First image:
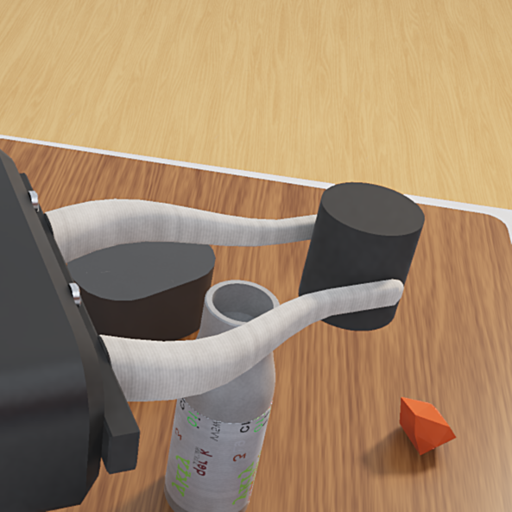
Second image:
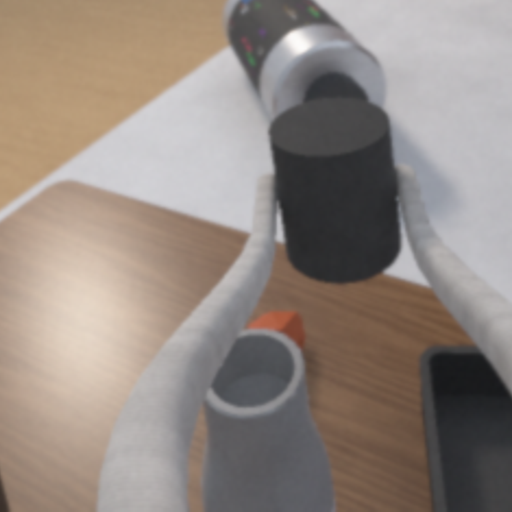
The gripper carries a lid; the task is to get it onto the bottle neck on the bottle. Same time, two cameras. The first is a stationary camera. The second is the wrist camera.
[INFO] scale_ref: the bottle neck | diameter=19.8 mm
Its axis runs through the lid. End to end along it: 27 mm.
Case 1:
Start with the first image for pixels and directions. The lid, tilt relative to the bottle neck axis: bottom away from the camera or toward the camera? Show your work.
If it were straight, the lid would be seen about 54° from end-on
It's seen about 57° from end-on
Its rear end leans 57 - 54 = 3° away from the camera, so its bottom points toward the camera
Final answer: toward
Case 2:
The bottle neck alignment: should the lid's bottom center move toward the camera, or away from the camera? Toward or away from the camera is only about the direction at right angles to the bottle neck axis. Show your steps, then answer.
The first image: bottom at [346, 301], bottle neck at [242, 302]
The second image: bottom at [343, 244], bottle neck at [251, 368]
Let g be the gap along the axis, d the offset away from the first image's camera, and s the offset to the right in the first image
s ≈ 25.0 mm
In the first image it looks 4.9 mm out along the axis: 0.79 g + 0.61 d - 0.04 s = 4.9
In the second image it looks 21.9 mm across the axis (right is positive): -0.72 d + 0.69 s = 21.9
Solving: g = 12.5 mm, d = -6.5 mm
Final answer: away
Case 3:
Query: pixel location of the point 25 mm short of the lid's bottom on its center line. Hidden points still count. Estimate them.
[370, 215]
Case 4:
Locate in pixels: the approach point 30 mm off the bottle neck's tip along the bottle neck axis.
[260, 207]
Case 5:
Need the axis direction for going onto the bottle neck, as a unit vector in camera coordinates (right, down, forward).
[-0.07, 0.81, 0.58]
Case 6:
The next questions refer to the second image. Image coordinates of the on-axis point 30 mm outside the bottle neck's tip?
[233, 232]
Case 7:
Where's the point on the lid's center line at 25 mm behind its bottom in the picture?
[329, 133]
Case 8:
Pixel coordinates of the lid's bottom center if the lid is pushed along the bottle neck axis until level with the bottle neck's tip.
[347, 294]
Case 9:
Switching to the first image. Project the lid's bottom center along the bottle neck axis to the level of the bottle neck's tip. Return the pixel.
[336, 339]
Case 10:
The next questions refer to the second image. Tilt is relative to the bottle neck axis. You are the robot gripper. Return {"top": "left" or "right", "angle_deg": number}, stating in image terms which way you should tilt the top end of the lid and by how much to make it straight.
{"top": "right", "angle_deg": 2}
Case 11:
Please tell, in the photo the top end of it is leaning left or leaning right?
left
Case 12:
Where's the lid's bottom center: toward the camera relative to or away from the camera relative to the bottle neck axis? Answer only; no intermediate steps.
away
